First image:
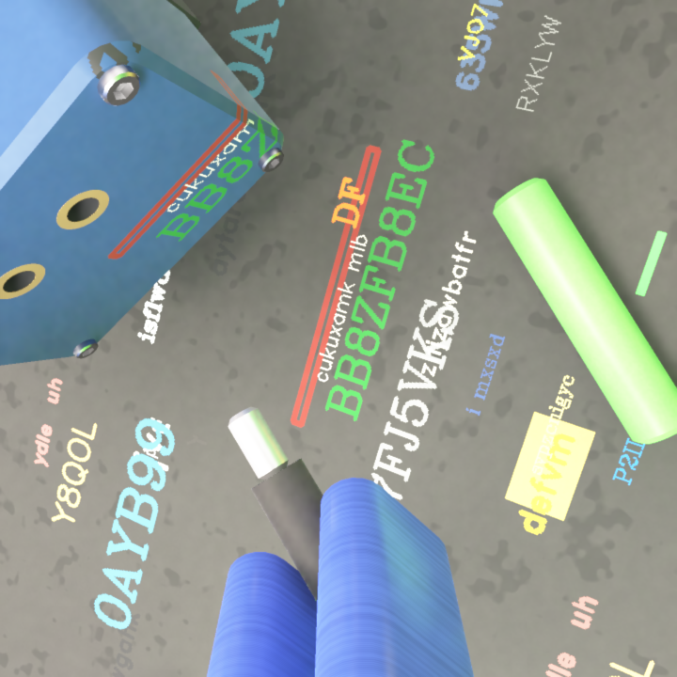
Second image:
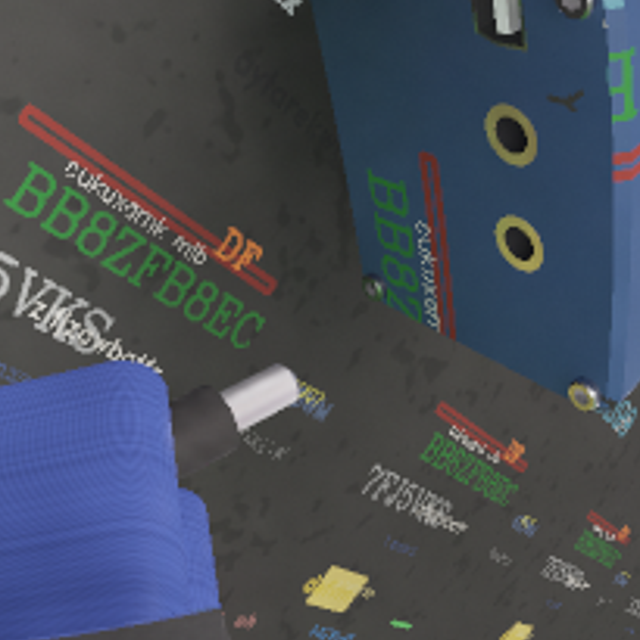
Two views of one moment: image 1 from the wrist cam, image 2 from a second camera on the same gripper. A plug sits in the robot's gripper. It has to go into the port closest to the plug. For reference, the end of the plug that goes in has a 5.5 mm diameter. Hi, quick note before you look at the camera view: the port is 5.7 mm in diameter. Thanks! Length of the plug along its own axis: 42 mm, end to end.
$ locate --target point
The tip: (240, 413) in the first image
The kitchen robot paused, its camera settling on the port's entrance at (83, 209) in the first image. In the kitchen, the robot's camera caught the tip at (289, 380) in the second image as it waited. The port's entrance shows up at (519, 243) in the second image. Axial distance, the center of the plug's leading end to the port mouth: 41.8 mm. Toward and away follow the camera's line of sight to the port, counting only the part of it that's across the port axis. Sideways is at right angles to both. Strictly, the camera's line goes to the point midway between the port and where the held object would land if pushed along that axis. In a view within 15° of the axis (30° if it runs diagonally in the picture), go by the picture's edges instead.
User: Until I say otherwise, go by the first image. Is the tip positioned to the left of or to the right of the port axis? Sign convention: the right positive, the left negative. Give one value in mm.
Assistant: 0.9

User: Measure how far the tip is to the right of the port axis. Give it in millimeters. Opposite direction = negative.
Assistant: 0.9

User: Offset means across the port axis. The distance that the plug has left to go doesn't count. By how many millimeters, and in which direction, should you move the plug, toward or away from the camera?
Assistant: 3.6 mm toward the camera

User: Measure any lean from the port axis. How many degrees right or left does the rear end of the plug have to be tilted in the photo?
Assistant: 6° right.

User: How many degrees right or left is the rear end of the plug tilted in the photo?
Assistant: 6° left.

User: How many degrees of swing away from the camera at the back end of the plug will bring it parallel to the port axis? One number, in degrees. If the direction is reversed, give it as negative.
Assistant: -3

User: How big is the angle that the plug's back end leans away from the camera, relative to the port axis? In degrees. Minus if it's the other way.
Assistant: 3
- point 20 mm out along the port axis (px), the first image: (152, 304)
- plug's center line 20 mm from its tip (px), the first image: (306, 523)
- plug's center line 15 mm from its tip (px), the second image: (191, 431)
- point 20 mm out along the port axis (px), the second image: (429, 312)
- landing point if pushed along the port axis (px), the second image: (500, 231)
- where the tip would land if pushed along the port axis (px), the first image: (94, 216)

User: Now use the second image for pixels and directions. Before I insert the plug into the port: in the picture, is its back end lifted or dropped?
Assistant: Lifted
